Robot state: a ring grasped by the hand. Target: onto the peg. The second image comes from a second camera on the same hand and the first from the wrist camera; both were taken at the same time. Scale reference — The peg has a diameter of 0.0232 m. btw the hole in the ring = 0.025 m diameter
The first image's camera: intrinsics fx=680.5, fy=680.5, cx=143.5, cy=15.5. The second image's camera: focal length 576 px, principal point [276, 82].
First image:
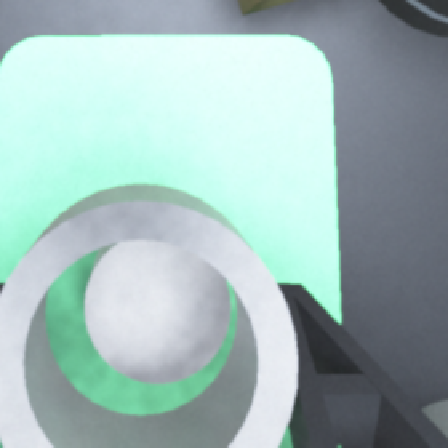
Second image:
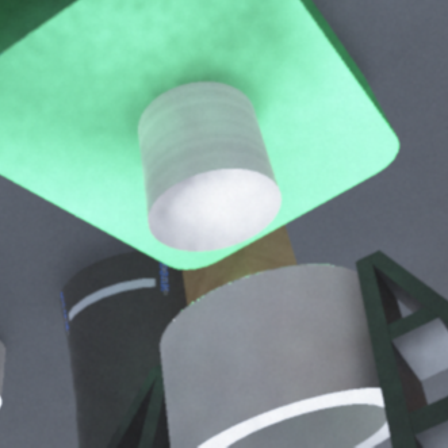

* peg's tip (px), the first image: [157, 306]
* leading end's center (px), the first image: [141, 313]
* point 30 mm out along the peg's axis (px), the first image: [163, 384]
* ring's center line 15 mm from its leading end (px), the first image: [141, 355]
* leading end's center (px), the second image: [270, 324]
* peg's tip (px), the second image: [216, 213]
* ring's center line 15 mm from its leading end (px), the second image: [296, 430]
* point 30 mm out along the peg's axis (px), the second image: [254, 394]
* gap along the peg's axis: 20 mm
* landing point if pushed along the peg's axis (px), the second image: [243, 217]
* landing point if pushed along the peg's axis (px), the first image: [141, 274]
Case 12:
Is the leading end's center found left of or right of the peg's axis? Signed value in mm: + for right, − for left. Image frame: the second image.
+4
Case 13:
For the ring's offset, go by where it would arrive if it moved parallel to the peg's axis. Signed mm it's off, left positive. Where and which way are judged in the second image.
-4 mm
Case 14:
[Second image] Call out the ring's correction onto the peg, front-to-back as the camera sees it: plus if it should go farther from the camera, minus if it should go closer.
-3 mm
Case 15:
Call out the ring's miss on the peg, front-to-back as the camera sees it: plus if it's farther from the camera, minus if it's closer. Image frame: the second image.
+3 mm
